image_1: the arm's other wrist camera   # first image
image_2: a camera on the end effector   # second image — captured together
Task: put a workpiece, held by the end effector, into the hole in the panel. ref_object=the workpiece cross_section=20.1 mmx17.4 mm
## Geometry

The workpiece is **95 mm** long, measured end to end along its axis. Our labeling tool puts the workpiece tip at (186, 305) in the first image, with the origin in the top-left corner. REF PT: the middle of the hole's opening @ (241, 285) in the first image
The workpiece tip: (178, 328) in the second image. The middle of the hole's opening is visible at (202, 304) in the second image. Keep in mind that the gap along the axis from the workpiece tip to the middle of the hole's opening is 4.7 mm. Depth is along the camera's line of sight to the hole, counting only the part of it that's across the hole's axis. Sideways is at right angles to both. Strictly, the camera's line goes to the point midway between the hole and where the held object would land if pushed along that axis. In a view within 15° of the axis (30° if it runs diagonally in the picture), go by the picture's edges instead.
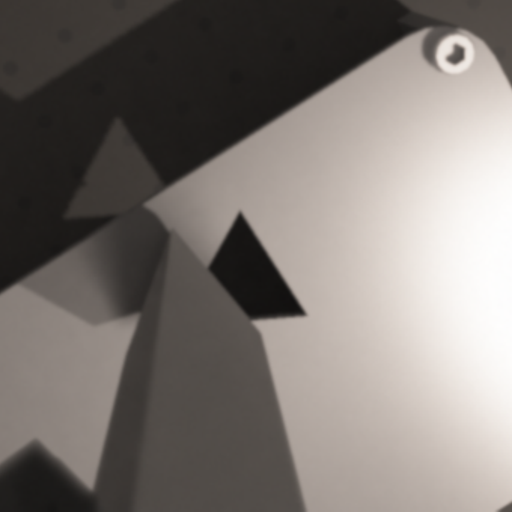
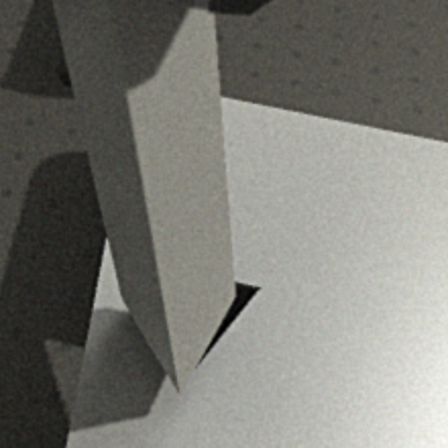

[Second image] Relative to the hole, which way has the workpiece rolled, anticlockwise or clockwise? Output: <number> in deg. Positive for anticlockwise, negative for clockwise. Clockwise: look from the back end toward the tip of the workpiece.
8

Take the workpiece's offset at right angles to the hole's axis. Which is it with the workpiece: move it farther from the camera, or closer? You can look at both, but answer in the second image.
Move it farther from the camera, 9 mm.

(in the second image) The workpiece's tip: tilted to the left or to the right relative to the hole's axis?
right
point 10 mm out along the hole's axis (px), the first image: (254, 313)
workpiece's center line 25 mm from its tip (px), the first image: (184, 359)
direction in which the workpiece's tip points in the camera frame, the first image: [0.03, -0.04, 1.00]
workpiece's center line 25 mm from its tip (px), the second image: (166, 249)
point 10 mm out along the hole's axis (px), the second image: (212, 276)
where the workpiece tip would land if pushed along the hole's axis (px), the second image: (174, 341)
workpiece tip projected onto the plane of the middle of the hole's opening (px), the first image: (182, 291)

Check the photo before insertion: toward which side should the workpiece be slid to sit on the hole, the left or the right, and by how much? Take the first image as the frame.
The right, 9 mm

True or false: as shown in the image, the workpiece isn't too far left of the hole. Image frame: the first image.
False

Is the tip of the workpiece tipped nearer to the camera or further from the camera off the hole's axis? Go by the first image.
further

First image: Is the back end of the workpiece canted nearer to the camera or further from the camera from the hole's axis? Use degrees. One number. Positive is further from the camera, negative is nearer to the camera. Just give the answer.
-13
